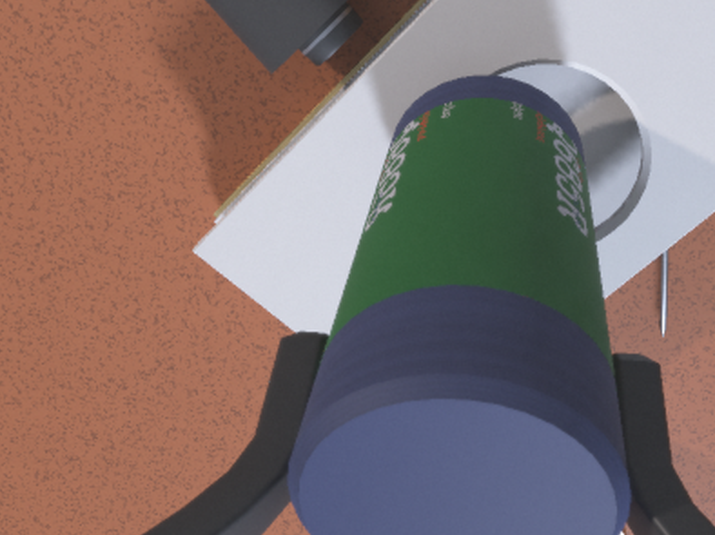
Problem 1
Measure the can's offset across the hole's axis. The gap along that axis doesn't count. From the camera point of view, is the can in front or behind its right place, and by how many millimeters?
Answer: In front, 3.1 mm

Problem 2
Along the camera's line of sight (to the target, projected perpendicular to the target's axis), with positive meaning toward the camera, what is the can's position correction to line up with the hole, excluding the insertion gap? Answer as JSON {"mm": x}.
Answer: {"mm": -3.1}

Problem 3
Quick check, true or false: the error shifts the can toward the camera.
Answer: True

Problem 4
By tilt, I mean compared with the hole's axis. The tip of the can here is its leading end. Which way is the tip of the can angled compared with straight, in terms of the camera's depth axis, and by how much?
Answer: Toward the camera, 7.1°

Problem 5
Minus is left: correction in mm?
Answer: 13.8 mm

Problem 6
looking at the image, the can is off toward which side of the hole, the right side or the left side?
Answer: the left side

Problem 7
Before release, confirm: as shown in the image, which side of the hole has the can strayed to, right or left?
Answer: Left
